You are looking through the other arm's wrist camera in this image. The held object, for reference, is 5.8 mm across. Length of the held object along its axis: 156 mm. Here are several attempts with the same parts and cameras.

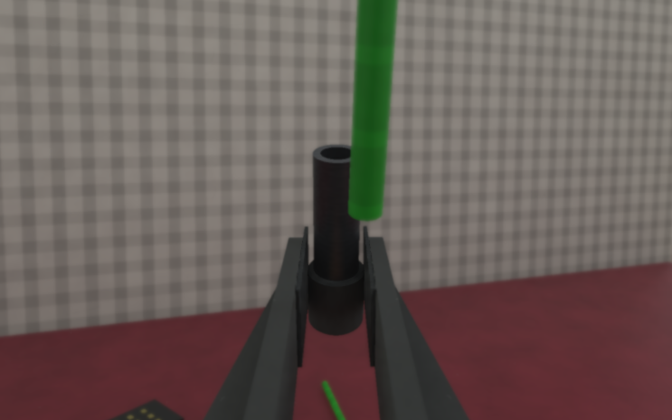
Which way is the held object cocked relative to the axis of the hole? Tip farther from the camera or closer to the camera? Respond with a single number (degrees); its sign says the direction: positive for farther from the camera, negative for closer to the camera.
2.1

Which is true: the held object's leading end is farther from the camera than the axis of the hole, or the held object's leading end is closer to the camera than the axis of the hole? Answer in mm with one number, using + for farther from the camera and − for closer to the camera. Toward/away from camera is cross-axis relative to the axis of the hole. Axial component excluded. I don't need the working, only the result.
-32.9

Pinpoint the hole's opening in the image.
(337, 153)

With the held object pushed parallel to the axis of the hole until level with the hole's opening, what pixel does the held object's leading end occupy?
(364, 226)

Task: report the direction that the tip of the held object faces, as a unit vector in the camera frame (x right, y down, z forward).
[-0.03, 0.91, 0.41]

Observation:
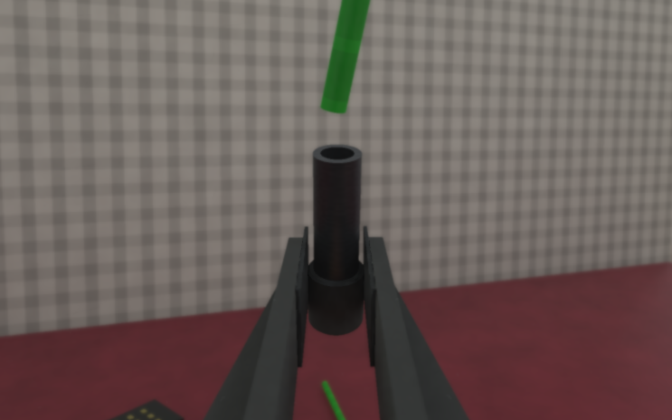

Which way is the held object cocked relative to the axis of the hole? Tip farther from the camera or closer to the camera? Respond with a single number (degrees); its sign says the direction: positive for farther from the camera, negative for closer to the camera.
-2.1

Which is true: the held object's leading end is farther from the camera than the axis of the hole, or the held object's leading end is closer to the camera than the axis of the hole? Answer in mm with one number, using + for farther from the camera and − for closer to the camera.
-2.3

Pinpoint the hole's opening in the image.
(337, 153)

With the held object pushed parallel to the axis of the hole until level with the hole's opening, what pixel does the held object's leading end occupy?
(332, 156)

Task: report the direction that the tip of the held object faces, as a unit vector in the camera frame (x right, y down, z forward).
[-0.20, 0.92, 0.34]

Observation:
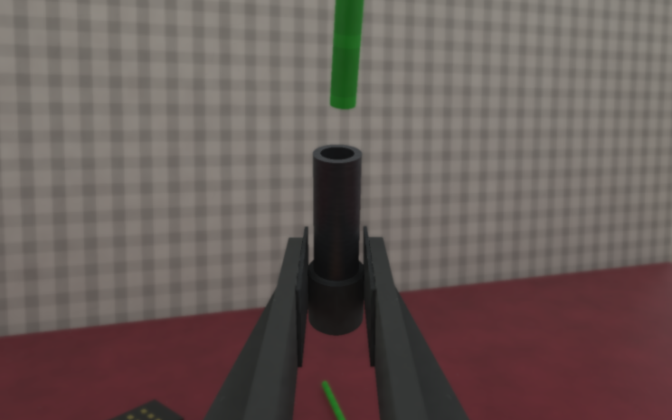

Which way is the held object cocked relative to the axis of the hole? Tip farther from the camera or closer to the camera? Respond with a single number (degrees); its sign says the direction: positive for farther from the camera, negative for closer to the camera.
3.9

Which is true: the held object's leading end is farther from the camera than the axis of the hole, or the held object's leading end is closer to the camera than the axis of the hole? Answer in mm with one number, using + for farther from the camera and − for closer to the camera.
-2.2

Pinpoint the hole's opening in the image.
(337, 153)

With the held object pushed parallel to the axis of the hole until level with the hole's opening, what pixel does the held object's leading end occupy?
(342, 156)

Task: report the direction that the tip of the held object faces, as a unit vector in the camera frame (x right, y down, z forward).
[-0.06, 0.90, 0.44]

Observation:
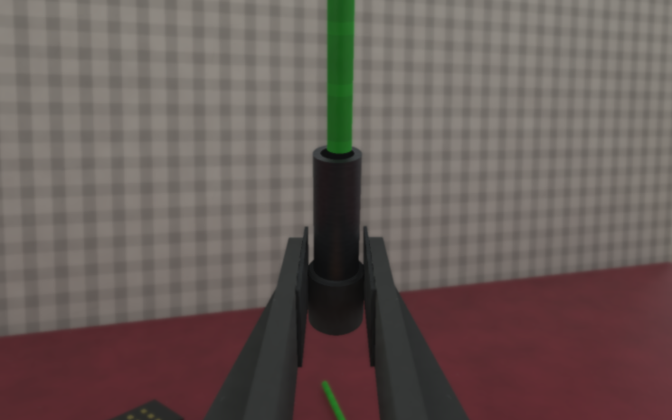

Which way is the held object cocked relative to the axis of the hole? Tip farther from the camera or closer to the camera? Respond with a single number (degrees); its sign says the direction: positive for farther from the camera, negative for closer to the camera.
0.0

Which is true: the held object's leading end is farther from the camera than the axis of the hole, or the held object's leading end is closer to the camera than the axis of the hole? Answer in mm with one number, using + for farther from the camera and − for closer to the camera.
0.1

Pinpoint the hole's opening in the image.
(337, 153)

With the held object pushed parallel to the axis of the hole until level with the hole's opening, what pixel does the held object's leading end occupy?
(339, 153)

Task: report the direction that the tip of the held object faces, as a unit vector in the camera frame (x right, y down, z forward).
[-0.01, 0.93, 0.38]

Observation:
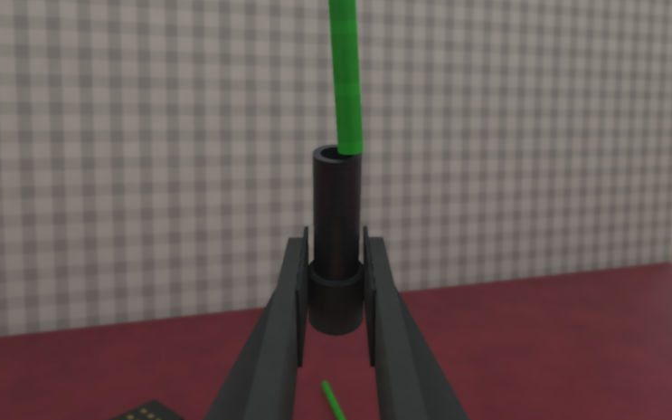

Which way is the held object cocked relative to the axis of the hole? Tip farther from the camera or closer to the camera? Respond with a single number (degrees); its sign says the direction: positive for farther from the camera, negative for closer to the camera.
-6.1

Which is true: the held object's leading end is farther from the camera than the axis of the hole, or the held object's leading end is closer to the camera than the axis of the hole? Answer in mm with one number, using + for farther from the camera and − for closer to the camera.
-1.5

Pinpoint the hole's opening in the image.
(337, 153)

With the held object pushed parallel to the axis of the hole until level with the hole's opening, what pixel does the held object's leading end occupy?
(350, 155)

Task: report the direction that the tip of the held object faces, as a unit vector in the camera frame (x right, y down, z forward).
[0.06, 0.96, 0.28]

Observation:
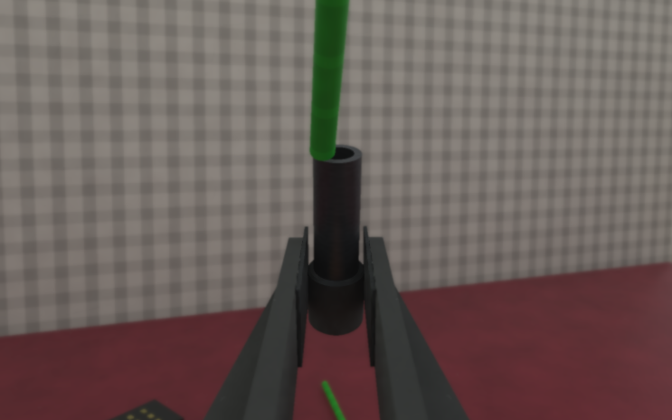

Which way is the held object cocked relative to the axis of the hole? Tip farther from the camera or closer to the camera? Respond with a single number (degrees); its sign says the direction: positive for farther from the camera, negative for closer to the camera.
26.7

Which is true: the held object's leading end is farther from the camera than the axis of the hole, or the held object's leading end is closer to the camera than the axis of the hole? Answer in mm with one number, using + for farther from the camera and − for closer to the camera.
-2.4

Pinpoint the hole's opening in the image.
(337, 153)

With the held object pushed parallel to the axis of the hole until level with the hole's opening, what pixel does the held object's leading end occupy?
(322, 157)

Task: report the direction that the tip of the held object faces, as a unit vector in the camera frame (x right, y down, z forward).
[-0.07, 0.66, 0.75]

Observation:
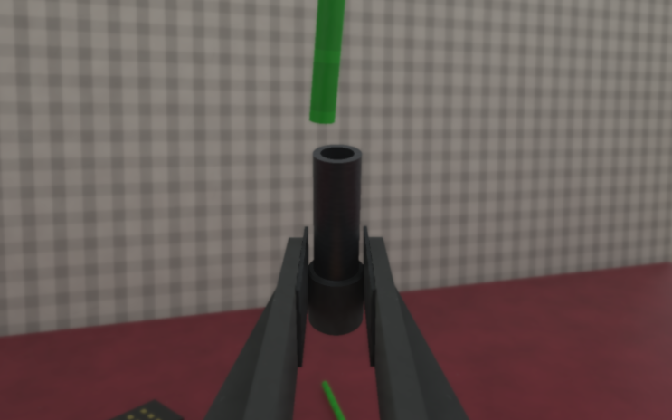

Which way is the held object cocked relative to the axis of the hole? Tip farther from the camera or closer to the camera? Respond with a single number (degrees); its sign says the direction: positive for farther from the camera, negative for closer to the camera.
-4.9

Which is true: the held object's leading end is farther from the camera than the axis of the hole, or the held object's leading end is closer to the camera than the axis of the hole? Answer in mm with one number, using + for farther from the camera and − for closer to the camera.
-1.4

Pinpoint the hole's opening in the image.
(337, 153)

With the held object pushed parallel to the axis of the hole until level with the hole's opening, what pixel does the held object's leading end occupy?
(322, 155)

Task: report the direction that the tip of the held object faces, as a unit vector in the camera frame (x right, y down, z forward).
[-0.09, 0.95, 0.30]

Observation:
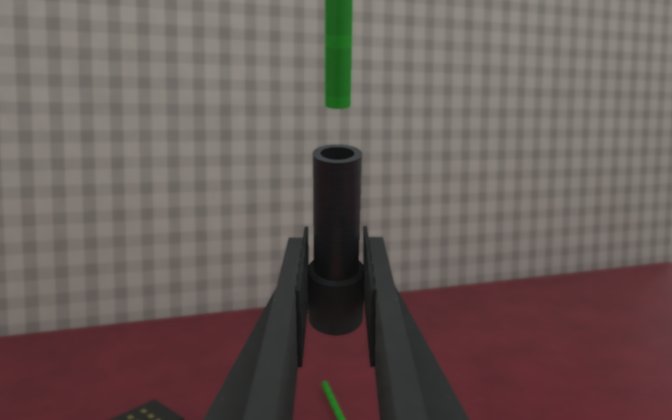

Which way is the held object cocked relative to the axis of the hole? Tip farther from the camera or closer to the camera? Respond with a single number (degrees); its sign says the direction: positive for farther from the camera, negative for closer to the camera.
0.0

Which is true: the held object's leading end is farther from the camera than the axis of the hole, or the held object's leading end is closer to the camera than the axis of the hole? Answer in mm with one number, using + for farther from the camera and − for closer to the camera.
0.0

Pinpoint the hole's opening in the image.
(337, 153)

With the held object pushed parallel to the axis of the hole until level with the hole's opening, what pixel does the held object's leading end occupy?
(337, 153)

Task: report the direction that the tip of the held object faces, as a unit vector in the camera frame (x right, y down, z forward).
[-0.01, 0.93, 0.38]
